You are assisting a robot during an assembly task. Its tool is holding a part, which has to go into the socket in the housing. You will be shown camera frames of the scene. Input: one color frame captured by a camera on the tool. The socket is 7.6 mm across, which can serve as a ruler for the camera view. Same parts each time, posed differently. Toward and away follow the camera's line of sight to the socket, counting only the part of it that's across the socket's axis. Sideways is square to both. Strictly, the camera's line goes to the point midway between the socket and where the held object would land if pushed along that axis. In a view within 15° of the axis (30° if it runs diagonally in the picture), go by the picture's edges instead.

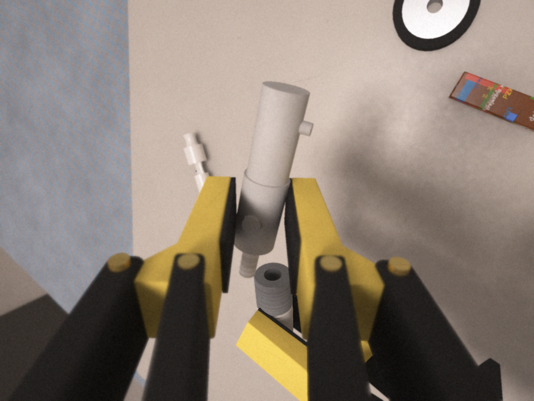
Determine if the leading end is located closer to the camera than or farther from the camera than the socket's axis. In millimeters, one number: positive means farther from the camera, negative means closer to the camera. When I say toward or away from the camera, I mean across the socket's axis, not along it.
-6

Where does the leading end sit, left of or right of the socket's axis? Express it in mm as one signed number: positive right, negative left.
-10

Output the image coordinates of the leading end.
(246, 272)

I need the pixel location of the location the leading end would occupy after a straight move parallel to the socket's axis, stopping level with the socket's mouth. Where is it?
(248, 287)

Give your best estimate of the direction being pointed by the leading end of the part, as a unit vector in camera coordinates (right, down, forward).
[-0.19, 0.85, 0.49]

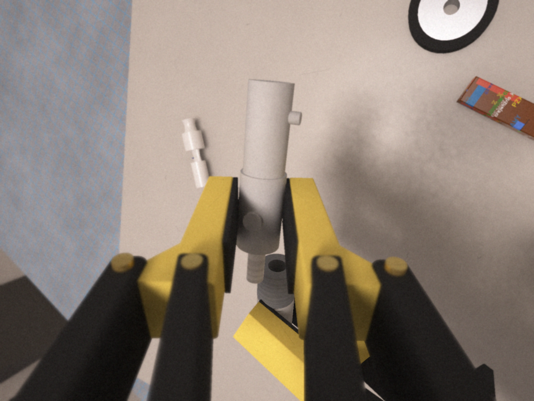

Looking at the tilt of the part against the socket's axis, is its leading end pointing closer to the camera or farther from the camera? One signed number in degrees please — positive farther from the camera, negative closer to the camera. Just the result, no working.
-9

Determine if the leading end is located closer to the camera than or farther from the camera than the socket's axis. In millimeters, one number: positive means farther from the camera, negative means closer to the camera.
-9

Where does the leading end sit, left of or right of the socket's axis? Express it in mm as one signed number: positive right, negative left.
-9

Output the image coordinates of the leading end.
(254, 278)

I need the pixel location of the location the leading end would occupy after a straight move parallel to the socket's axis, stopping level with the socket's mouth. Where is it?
(254, 280)

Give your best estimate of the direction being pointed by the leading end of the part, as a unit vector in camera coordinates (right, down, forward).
[-0.08, 0.92, 0.38]

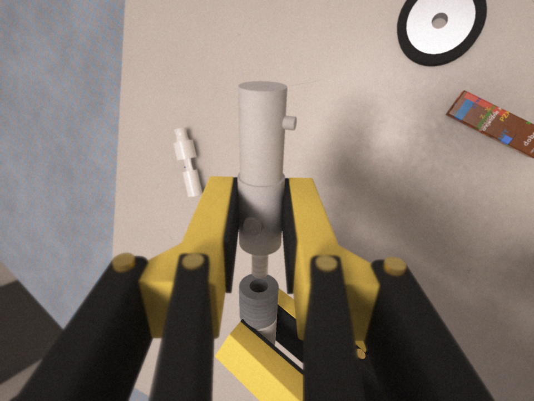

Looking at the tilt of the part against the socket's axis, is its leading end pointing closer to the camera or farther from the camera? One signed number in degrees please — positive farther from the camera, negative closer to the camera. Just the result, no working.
0

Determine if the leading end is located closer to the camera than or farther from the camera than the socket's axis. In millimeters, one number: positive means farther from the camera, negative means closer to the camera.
0

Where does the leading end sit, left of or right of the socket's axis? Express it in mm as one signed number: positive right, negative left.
0

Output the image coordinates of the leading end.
(259, 272)

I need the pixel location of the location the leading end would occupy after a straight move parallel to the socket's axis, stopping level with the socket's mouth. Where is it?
(259, 285)

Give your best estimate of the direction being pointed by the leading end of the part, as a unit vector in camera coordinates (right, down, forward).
[-0.02, 0.86, 0.52]

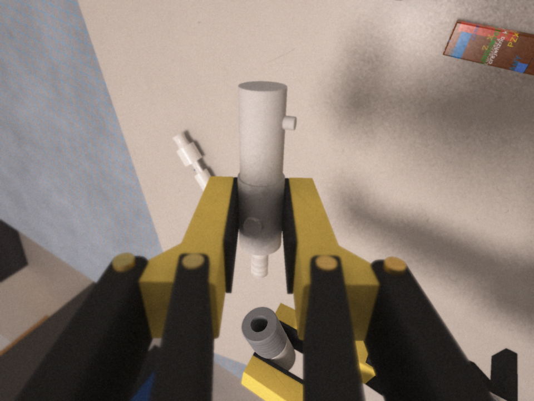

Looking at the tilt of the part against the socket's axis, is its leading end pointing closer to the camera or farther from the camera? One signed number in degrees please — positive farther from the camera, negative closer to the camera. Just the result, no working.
-3

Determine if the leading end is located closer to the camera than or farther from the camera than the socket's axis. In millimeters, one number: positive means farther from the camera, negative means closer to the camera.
4

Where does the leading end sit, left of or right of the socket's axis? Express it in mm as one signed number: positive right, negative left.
10

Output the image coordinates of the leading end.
(259, 272)

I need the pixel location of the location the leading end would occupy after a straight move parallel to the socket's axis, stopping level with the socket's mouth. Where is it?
(275, 303)

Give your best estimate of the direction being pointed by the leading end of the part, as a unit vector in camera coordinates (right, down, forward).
[-0.02, 0.86, 0.52]

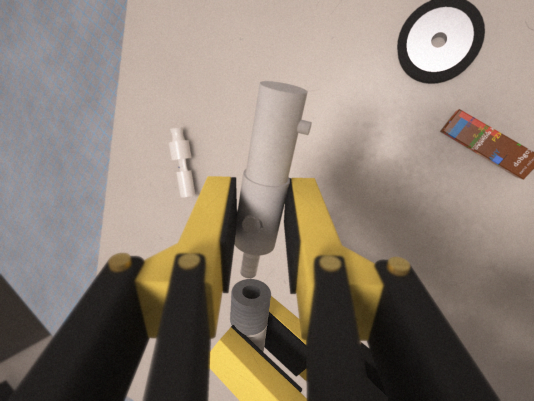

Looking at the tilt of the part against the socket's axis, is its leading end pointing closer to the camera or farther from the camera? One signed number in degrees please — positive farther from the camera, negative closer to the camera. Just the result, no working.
-1

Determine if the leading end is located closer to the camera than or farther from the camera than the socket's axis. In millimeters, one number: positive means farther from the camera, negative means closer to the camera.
1

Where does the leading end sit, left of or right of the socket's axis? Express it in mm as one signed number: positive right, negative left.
-2

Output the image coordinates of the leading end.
(248, 272)

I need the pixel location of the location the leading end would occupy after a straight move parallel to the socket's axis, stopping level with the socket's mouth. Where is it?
(246, 290)

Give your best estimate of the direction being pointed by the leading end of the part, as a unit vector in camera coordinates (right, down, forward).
[-0.17, 0.85, 0.49]

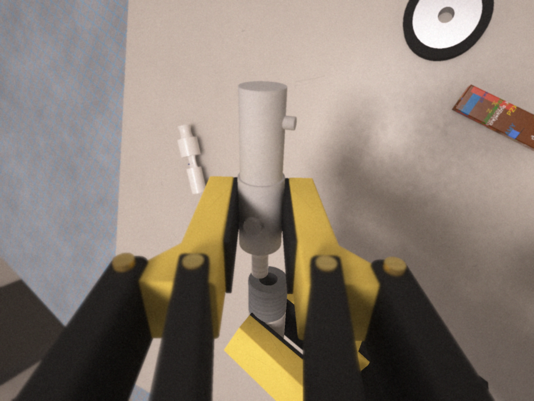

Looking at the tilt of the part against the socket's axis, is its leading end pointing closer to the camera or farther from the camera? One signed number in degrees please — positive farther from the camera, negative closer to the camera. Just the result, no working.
0

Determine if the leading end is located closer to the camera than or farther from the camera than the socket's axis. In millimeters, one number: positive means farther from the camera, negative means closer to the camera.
-1

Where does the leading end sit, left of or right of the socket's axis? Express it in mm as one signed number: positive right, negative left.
-3

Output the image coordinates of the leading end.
(259, 272)

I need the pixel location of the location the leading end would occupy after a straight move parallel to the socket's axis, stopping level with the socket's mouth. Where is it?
(259, 280)

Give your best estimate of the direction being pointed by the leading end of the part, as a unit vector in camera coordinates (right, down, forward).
[-0.02, 0.86, 0.52]

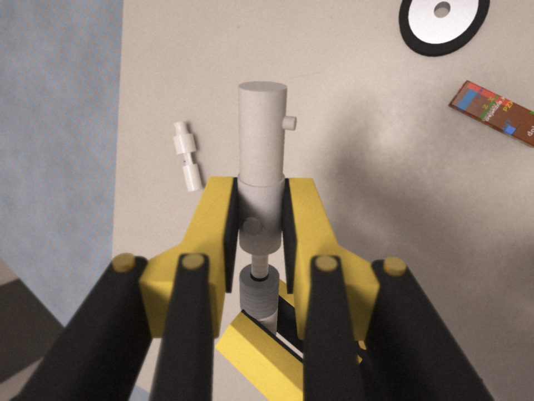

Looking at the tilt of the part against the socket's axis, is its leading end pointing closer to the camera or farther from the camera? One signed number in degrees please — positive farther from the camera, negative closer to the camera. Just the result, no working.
0

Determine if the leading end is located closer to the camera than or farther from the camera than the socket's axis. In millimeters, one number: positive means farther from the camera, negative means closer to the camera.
0

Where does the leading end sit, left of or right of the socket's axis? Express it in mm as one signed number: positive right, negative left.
0

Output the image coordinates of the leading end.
(259, 272)

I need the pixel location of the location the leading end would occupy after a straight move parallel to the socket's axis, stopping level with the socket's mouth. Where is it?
(259, 275)

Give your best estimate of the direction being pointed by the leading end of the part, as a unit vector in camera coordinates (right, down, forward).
[-0.02, 0.85, 0.52]

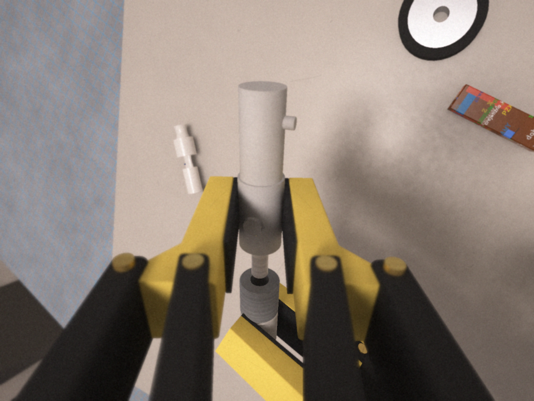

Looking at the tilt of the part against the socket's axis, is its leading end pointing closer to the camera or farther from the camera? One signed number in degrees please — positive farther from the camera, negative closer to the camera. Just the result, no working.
0

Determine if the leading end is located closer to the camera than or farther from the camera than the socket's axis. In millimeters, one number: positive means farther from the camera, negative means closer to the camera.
0

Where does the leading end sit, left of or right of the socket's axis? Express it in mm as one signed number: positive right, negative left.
0

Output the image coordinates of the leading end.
(259, 272)

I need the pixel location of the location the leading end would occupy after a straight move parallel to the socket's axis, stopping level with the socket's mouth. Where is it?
(259, 279)

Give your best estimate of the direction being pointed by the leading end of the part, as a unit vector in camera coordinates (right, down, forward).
[-0.02, 0.86, 0.52]
